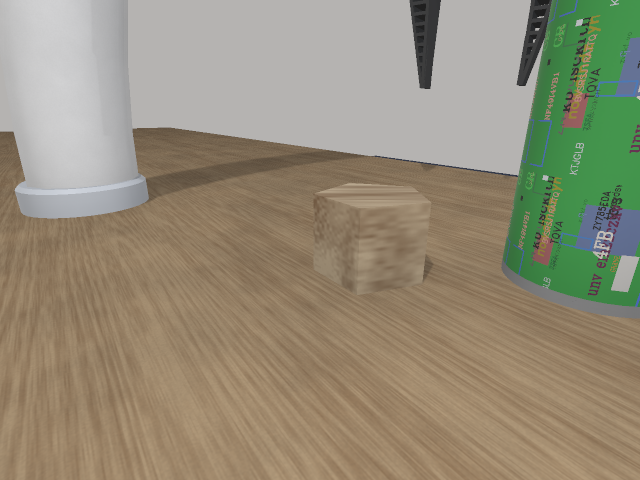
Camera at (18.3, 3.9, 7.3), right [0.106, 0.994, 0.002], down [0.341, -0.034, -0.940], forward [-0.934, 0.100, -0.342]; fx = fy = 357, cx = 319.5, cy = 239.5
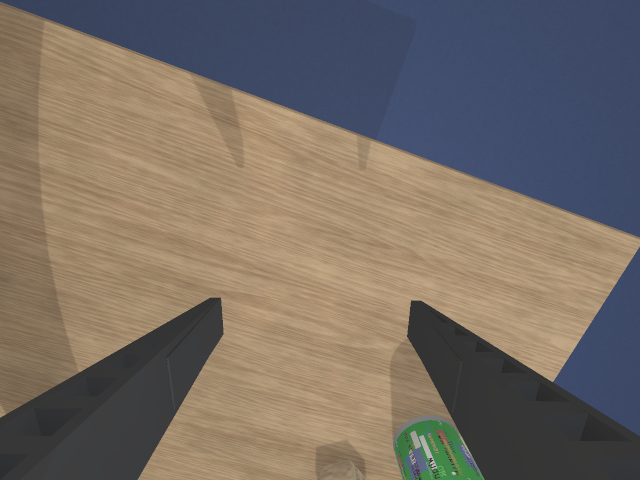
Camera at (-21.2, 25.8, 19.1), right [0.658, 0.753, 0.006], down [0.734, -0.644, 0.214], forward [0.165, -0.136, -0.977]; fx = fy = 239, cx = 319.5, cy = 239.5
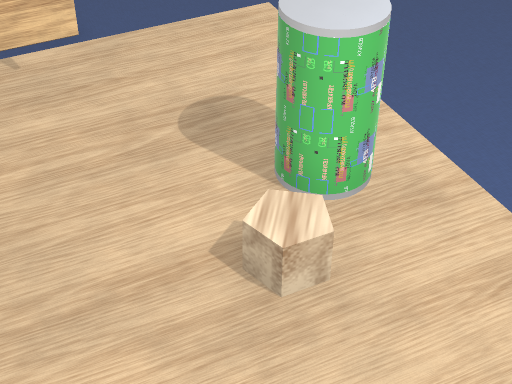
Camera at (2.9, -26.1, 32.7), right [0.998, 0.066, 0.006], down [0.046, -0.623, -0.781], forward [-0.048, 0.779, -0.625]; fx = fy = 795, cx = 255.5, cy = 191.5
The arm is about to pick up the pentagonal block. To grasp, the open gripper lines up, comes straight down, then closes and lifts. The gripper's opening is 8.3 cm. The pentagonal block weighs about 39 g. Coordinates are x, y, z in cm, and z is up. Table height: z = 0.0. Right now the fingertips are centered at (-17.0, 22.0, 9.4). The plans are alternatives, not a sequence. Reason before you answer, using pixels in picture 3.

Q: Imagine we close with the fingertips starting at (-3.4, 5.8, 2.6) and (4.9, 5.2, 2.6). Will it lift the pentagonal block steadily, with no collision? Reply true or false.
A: Open fingertips: (177, 251) and (327, 266)
Their height above the table: 2.6 cm
Way in: clear.
The fingers overlap it by 1.1 cm from their tips.
They only catch its edge, so the first finger pushes it aside.
Answer: false

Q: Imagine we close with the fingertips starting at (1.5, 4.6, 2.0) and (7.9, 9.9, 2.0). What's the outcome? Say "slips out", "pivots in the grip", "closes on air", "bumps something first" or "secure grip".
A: Open fingertips: (264, 279) and (378, 221)
Their height above the table: 2.0 cm
Way in: clear.
The fingers overlap it by 1.8 cm from their tips.
Width at the pads: 3.8 cm
Once gripped, the pads press on it about 20° from head-on.
Weight: about 39 g
Center of mass: (288, 240), 1.8 cm horizontally from the middle of where it's gripped
The pads can hold that.
Answer: secure grip

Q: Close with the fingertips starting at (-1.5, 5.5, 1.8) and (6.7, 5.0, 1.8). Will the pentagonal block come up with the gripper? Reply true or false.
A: Open fingertips: (210, 267) and (360, 281)
Their height above the table: 1.8 cm
Way in: clear.
The fingers overlap it by 2.0 cm from their tips.
They meet a corner or a slope.
That's too steep for friction to hold.
Answer: false

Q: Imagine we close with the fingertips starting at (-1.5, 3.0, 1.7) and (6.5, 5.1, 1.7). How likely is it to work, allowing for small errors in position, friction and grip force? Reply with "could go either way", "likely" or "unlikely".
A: Open fingertips: (205, 301) and (356, 281)
Their height above the table: 1.7 cm
Way in: clear.
Between the pads: nothing. They close 0.3 cm to the side of it.
Answer: unlikely
